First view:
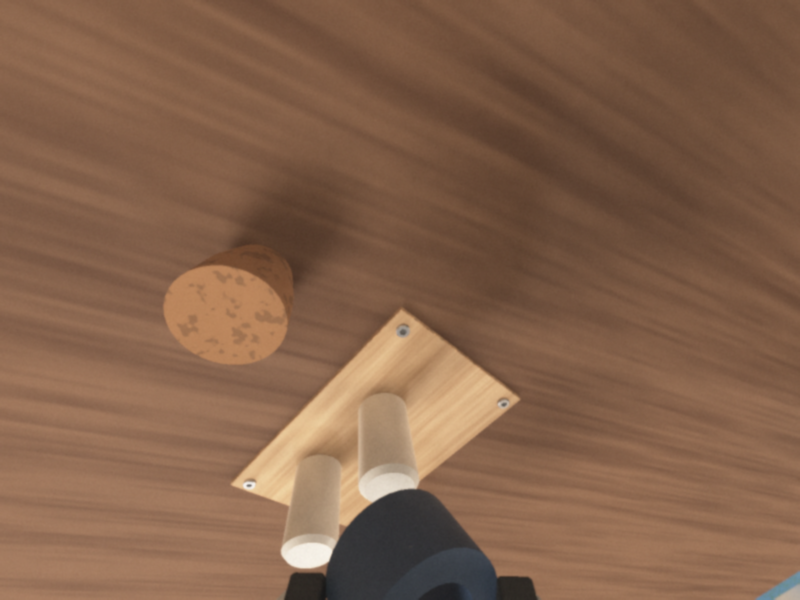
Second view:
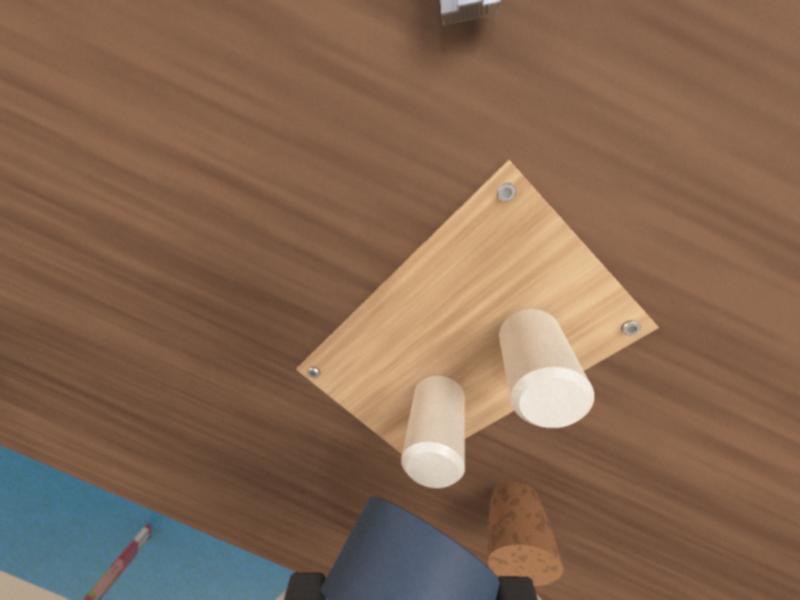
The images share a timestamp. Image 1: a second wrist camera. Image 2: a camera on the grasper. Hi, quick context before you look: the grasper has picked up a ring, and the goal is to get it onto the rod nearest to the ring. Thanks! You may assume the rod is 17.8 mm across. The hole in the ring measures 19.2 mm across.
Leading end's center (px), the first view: [392, 554]
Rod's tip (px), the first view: [389, 489]
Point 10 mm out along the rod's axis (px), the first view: [393, 526]
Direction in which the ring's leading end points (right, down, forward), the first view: [-0.45, -0.09, 0.89]
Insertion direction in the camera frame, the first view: [-0.13, -0.44, 0.89]
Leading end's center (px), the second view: [429, 537]
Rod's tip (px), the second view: [431, 470]
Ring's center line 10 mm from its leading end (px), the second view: [408, 589]
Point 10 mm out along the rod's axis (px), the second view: [428, 507]
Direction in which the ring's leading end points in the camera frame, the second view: [0.48, -0.64, 0.60]
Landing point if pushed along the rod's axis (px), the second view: [435, 472]
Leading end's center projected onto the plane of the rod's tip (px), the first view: [386, 488]
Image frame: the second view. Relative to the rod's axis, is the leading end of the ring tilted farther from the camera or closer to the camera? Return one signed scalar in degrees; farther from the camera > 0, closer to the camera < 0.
-20
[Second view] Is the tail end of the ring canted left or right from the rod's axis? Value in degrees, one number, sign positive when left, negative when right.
19
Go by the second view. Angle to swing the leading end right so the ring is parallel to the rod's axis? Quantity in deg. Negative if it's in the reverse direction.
-19
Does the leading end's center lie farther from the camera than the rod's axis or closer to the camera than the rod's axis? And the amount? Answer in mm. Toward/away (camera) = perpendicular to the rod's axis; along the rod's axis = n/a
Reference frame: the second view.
0.7 mm farther
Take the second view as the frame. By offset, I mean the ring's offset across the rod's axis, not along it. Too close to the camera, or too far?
Too far.
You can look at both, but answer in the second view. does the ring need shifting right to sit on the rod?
no
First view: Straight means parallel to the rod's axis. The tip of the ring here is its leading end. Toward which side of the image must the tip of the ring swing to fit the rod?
Right
